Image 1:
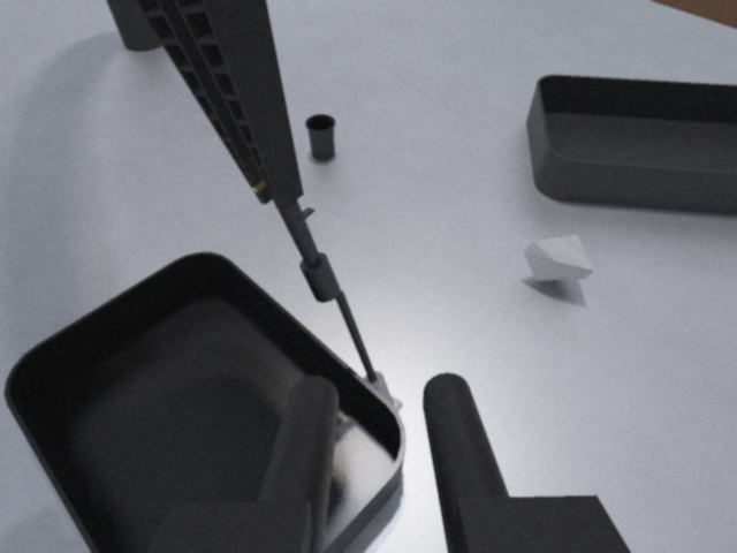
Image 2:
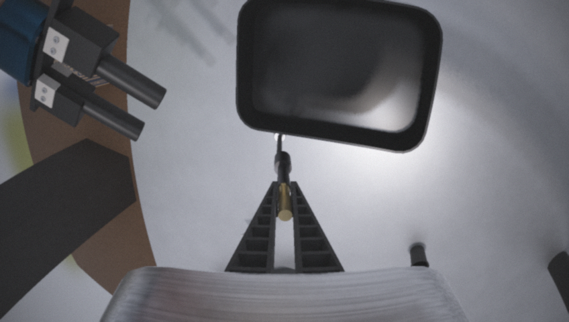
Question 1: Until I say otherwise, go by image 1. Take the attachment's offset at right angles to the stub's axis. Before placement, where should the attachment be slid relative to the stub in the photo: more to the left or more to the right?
It should be slid more to the right.
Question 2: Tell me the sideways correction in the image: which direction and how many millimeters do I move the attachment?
Right, 4.8 mm
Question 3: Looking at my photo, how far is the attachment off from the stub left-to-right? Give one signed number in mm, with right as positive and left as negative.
-4.8 mm
